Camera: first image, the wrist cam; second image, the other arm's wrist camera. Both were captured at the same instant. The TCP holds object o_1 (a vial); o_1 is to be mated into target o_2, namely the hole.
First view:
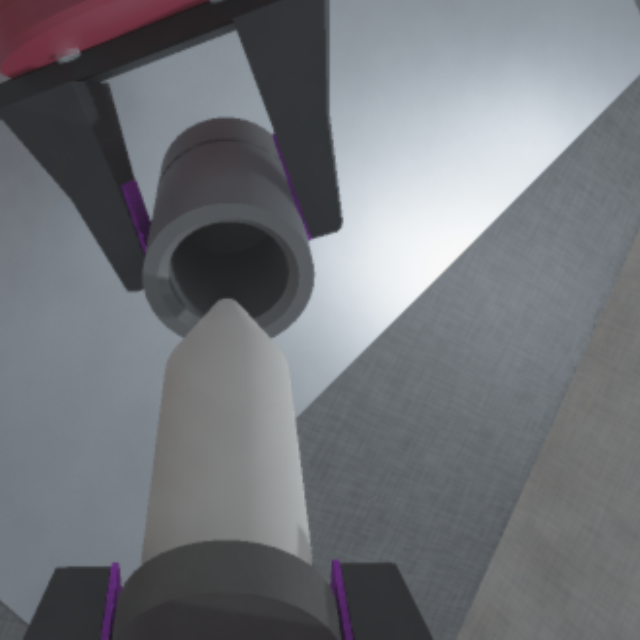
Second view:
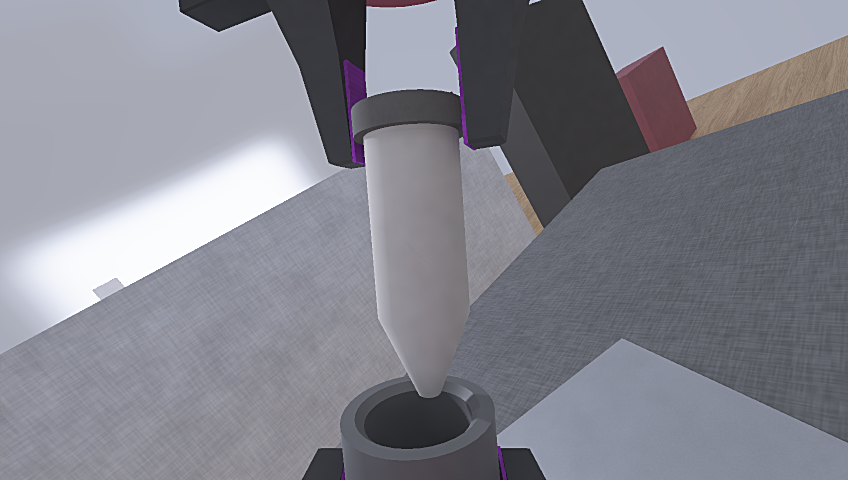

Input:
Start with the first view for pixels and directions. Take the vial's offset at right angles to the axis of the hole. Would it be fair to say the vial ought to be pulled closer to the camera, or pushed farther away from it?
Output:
pulled
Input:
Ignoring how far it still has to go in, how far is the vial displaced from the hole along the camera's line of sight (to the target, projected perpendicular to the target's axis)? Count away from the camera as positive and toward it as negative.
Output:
+6.9 mm
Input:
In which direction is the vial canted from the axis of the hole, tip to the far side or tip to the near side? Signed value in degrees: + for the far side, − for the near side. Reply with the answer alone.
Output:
0
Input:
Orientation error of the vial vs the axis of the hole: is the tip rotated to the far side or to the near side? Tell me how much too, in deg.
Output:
0°
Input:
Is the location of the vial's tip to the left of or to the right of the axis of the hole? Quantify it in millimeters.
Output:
Left, 0.4 mm
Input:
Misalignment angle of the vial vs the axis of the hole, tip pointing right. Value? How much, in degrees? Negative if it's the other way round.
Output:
1
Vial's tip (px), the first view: (227, 309)
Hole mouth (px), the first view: (228, 279)
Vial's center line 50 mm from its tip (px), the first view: (226, 537)
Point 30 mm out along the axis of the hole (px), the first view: (231, 389)
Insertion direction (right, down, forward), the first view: [-0.01, -0.42, 0.91]
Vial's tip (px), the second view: (429, 392)
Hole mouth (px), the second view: (417, 408)
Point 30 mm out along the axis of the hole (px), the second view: (405, 273)
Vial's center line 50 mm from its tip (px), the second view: (414, 181)
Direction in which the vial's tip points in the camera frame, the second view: [0.07, 1.00, 0.07]
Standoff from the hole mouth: 0.2 mm
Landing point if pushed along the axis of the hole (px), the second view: (429, 392)
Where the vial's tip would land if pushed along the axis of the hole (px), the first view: (227, 309)
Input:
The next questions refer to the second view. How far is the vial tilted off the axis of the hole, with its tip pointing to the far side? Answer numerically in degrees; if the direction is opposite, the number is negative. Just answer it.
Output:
1
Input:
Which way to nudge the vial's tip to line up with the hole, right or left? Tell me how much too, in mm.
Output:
Left, 3.1 mm
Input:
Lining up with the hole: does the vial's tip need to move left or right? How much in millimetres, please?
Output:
Left, 3.1 mm
